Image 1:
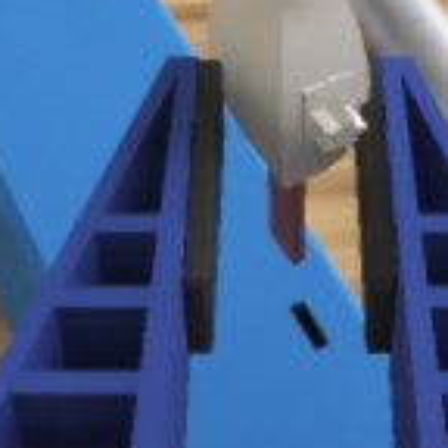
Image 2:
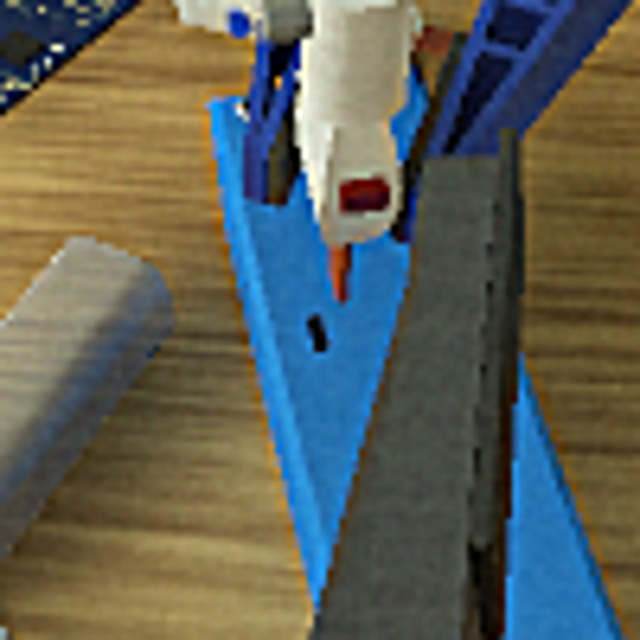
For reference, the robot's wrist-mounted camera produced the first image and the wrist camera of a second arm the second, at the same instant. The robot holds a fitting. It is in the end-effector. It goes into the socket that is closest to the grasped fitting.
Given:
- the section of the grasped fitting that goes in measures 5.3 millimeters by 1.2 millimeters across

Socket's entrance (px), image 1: x=309, y=325
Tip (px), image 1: x=286, y=248
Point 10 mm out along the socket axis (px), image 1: x=321, y=275
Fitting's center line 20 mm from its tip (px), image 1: x=286, y=112
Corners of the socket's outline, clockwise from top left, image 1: x=290, y=307, x=302, y=302, x=327, y=343, x=316, y=348
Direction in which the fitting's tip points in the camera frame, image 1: [0.00, 0.76, 0.65]
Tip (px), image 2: x=338, y=287
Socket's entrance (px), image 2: x=318, y=333
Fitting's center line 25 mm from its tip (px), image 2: x=346, y=161
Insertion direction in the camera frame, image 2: [-0.07, 0.72, 0.69]
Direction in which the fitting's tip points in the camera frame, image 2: [-0.17, 0.63, 0.76]
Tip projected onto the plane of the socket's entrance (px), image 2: x=343, y=349
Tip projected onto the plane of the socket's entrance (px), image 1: x=273, y=309
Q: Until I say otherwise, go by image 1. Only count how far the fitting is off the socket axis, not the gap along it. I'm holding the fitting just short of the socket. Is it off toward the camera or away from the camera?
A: It's off away from the camera.
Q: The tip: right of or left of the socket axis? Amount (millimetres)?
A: 4.2 mm left
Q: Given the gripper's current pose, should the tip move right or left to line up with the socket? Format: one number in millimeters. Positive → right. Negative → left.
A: 4.2
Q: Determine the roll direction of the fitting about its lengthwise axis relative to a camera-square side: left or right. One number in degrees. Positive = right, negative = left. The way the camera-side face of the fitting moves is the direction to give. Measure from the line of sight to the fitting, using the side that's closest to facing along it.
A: 31
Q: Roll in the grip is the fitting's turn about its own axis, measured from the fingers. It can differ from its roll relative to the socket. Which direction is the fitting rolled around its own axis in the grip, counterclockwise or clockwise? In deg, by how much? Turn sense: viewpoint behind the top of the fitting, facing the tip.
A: 31° counterclockwise
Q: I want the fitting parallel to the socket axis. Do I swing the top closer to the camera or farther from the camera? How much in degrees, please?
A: 3° closer
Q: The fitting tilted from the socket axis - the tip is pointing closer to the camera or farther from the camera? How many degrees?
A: 3° closer
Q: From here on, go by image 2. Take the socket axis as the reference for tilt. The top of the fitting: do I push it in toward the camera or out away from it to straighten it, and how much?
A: Out away from the camera, 7 degrees
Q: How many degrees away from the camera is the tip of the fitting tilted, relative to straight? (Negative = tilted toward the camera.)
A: 7°
